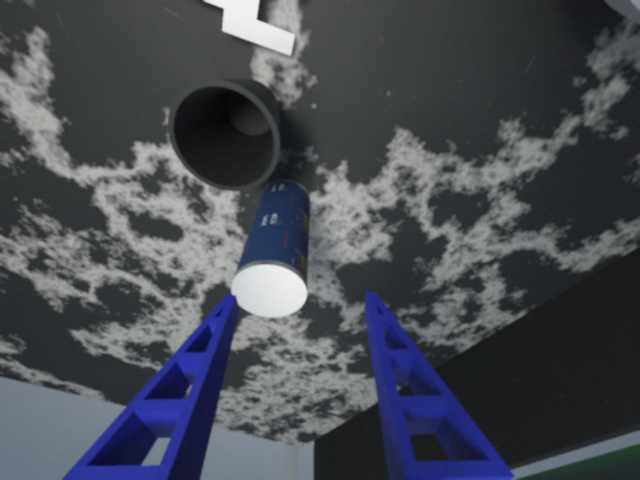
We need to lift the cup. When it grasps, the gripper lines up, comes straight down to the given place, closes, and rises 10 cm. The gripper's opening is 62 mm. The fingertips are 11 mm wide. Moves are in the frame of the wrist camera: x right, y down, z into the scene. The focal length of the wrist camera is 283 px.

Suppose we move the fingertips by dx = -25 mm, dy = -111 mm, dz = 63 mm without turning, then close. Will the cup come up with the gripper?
Yes.

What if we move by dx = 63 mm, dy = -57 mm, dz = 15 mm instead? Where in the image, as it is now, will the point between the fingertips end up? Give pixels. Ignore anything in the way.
(418, 189)

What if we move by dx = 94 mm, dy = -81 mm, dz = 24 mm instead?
(468, 150)

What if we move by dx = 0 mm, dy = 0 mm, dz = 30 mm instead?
(305, 290)

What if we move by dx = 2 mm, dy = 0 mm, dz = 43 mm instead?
(309, 286)
